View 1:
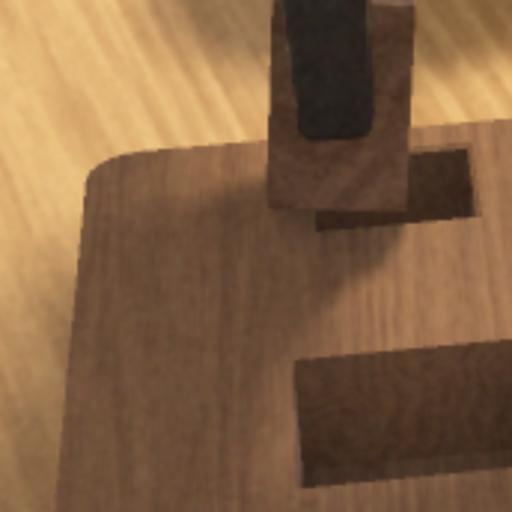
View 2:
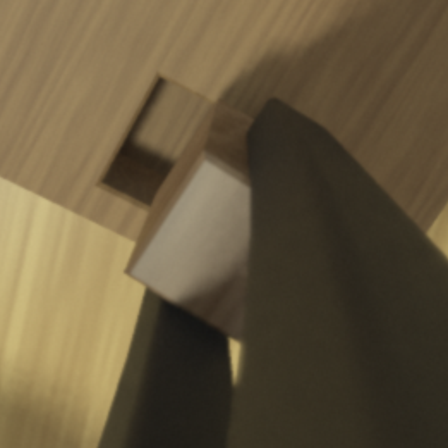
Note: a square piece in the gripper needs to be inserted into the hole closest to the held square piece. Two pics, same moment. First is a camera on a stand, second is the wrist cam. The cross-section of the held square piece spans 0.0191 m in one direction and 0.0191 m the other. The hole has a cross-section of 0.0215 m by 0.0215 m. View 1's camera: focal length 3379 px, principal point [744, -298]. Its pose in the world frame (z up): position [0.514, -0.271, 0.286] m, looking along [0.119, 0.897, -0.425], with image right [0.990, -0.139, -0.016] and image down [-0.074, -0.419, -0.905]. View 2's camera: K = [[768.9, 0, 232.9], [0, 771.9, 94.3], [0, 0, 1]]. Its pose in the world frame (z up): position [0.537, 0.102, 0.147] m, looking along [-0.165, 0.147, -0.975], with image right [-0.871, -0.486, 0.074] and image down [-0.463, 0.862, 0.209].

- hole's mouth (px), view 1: [395, 185]
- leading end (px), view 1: [338, 178]
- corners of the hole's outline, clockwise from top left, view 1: [317, 157], [467, 144], [476, 214], [320, 229]
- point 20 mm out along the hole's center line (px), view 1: [386, 57]
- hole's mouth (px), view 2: [185, 160]
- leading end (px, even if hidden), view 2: [236, 174]
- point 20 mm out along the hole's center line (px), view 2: [181, 211]
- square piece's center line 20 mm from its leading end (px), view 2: [231, 217]
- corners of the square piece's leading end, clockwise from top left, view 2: [220, 102], [310, 160], [252, 244], [163, 189]
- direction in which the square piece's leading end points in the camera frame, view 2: [0.04, -0.20, 0.98]
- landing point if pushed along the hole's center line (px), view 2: [235, 166]
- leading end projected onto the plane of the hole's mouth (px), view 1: [339, 201]

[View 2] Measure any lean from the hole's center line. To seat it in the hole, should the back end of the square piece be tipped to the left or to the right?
right

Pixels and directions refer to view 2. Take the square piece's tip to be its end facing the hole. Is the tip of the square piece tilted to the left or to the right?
The tip is tilted to the right.

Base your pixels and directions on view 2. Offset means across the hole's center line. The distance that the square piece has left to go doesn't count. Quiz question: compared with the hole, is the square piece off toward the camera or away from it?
Away from it

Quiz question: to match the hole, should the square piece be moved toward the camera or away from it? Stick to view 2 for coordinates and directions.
Toward it

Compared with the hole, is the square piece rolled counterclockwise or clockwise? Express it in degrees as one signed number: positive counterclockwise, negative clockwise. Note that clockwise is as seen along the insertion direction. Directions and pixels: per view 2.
-3

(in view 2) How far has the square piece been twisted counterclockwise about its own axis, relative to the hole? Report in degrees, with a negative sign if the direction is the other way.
-3

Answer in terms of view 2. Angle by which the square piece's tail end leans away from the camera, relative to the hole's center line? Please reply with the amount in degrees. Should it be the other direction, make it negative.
-5

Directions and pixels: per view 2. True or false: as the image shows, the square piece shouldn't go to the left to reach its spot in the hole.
False

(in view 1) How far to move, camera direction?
3.1 mm away from the camera.

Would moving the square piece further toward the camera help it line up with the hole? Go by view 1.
No
